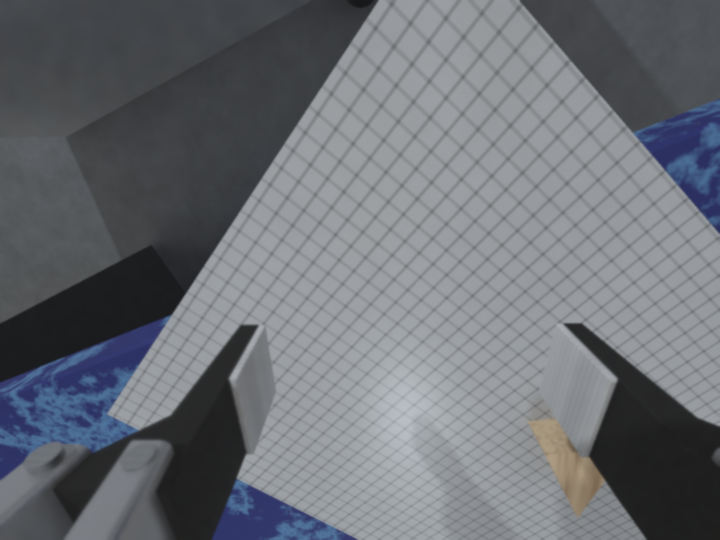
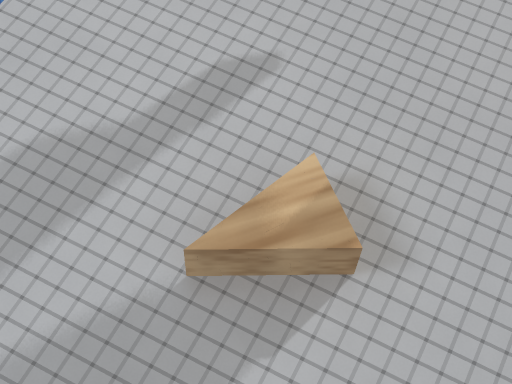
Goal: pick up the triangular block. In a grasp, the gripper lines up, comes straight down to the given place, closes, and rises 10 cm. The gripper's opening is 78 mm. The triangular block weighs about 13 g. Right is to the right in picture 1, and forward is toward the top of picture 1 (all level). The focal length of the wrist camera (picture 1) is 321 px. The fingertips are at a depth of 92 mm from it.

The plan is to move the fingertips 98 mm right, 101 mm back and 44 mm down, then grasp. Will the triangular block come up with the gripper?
Yes

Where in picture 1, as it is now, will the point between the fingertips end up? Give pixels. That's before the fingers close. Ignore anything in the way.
[572, 463]

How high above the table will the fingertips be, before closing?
15 mm
